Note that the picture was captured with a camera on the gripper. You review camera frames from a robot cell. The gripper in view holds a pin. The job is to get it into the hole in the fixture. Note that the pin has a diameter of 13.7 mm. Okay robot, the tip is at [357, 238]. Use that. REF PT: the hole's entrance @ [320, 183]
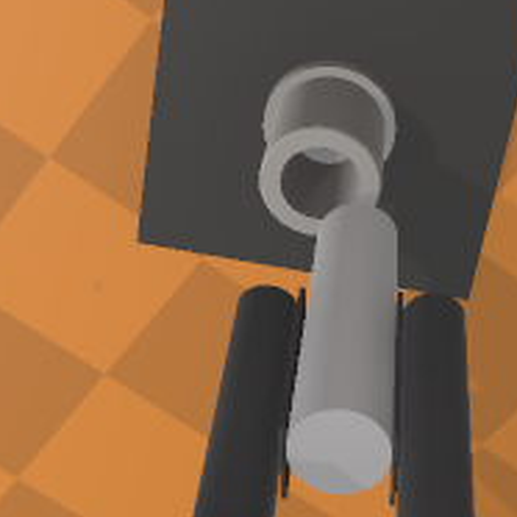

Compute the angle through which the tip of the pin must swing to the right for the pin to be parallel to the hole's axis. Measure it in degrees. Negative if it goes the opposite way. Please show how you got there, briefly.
Tip at [357, 238]
50 mm back along its center line: [340, 431]
If it were straight, that would be at [340, 431]
The difference has a component of 0.0 px to the left
At about 7.61 px/mm, that's 0.0 / 7.61 = 0.0 mm
Its back end leans asin(0.0 / 50) = 0° that way
Answer: 0

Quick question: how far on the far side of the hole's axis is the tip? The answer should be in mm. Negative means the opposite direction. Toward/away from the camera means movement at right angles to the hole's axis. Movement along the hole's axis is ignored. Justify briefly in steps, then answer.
Tip at [357, 238], hole at [320, 183]
Gap along the axis ≈ 7.2 mm
Pushed straight in, it lands at [359, 217]
Its miss has a component of 29.0 px further from the camera
Scale that way ≈ 5.05 px/mm
Offset = 29.0 / 5.05 = 5.7 mm
Answer: +5.7

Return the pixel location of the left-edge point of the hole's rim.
[280, 178]

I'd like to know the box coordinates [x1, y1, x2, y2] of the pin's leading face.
[317, 203, 397, 272]

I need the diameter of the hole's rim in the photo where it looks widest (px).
81

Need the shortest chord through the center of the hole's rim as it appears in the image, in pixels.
71

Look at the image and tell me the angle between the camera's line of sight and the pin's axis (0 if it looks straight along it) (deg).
30

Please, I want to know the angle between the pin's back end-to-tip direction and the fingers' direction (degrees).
6

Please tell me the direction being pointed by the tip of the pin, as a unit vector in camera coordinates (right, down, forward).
[0.05, -0.40, 0.92]

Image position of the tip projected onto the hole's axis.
[317, 203]
